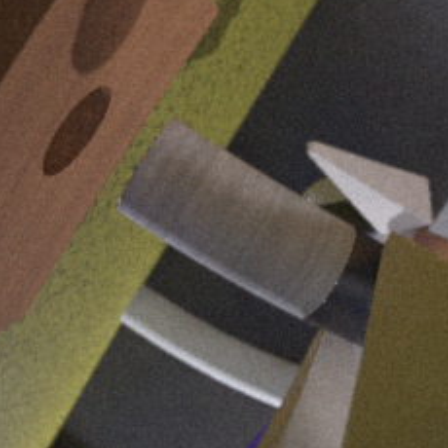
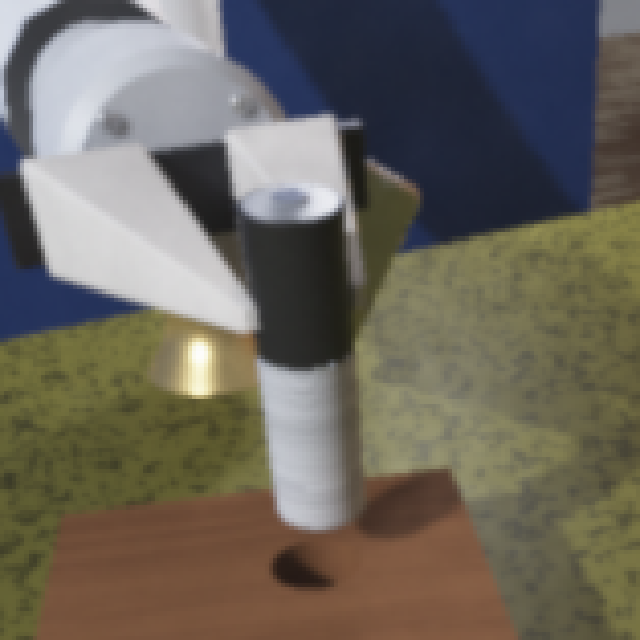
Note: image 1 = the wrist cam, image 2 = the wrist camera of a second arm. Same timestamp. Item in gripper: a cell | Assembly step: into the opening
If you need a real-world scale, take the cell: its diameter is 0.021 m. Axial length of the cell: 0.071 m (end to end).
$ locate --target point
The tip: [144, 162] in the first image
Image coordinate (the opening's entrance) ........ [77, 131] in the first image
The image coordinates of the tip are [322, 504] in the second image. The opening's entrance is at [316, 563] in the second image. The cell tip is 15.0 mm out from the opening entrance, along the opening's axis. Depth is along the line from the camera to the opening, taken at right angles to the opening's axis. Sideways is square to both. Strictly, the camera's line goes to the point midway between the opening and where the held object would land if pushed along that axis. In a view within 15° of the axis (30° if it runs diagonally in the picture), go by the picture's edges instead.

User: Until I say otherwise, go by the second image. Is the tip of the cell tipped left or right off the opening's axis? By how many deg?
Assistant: 1° left
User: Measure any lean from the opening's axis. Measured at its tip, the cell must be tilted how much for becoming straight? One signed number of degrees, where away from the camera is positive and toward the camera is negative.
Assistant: -6°
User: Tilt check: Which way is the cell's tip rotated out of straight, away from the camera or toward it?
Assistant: The tip is rotated 6° away from the camera.
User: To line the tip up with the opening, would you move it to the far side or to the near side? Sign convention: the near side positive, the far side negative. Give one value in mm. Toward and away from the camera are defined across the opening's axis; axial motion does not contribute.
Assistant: 2.2
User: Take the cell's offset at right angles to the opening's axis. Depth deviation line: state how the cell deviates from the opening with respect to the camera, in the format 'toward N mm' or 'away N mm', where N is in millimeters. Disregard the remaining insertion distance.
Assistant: away 2.2 mm
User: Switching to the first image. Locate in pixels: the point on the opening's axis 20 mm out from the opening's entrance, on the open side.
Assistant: [158, 191]
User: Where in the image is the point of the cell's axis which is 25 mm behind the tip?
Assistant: [257, 233]
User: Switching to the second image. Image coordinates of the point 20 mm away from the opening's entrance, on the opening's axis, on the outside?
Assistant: [306, 491]
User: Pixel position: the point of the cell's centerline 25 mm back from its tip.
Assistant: [312, 411]
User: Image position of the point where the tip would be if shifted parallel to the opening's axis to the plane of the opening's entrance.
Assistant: [329, 557]
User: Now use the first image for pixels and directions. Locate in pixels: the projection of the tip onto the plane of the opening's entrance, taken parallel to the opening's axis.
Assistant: [83, 117]
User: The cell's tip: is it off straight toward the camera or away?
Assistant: Toward, by 5°.
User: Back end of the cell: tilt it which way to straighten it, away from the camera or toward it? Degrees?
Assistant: Toward the camera, 5°
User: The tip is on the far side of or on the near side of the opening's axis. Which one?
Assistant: Near side
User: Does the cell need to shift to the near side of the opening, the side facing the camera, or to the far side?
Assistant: far
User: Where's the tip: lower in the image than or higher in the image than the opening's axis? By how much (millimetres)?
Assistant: 2.9 mm higher
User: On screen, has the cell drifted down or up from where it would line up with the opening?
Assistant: Up
